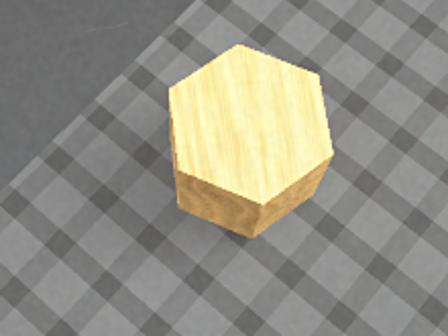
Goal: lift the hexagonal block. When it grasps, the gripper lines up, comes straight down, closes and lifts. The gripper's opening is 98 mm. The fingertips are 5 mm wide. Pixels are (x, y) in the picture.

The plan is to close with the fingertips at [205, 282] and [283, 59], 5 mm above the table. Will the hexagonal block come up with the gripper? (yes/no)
yes
